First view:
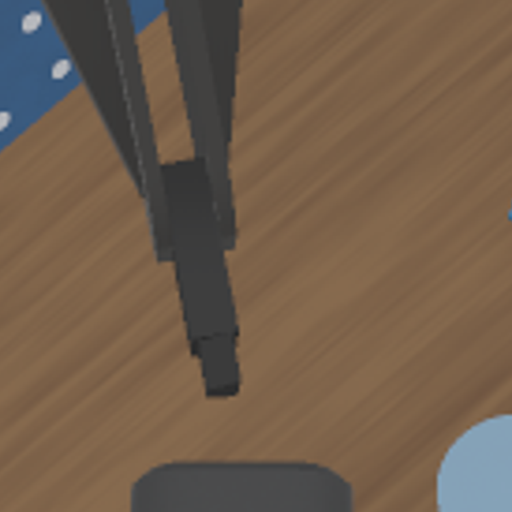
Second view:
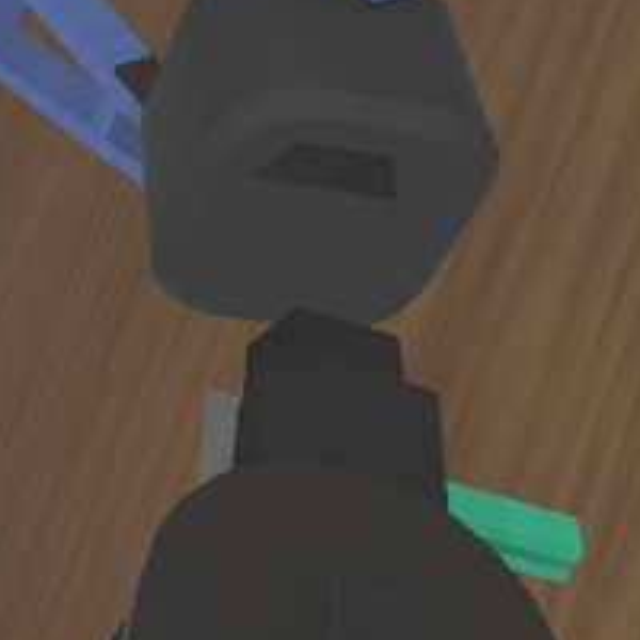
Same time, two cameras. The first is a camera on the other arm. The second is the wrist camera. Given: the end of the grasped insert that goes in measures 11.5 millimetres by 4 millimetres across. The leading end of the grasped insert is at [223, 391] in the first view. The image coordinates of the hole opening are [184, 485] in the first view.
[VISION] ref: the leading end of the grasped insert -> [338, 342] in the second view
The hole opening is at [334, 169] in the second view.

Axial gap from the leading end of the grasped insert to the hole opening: 12 mm
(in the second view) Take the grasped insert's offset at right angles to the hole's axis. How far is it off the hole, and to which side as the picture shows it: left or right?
2 mm to the left
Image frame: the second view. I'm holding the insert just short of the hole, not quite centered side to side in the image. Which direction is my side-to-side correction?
Rightward.
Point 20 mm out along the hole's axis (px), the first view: [188, 331]
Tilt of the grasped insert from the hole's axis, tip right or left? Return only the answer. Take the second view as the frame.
Right
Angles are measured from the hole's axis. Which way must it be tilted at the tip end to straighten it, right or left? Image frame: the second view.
left
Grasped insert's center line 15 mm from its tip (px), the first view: [200, 271]
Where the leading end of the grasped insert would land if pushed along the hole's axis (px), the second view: [312, 209]
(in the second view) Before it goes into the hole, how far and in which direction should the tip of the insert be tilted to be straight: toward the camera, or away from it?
17° toward the camera
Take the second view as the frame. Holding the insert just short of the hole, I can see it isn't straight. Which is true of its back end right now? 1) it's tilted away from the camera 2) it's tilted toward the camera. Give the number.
2
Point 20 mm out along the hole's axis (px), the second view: [386, 405]
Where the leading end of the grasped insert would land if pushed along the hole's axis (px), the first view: [222, 485]
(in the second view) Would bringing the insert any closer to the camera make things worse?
No
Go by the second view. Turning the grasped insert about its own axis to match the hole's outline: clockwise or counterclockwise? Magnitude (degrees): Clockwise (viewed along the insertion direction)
Clockwise, 1°
